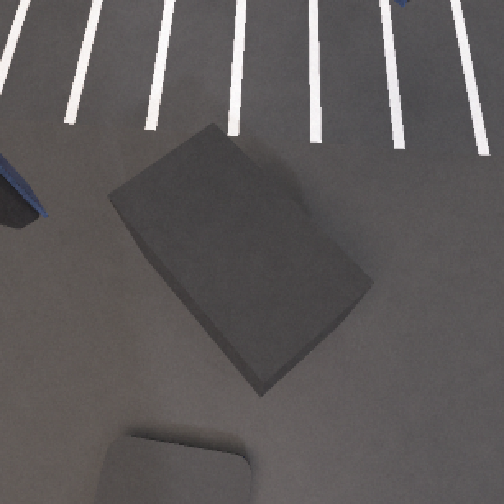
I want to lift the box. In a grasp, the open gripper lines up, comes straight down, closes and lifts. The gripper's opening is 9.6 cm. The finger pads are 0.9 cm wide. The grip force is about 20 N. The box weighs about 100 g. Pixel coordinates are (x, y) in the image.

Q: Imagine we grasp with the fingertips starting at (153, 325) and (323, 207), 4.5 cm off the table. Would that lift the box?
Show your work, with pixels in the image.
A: Way in: clear.
The fingers overlap it by 2.9 cm from their tips.
Width at the pads: 5.7 cm
Once gripped, the pads press on it about 5° from head-on.
Weight: about 100 g
Center of mass: (238, 267), 0.3 cm horizontally from the middle of where it's gripped
The pads can hold that.
Answer: Yes.
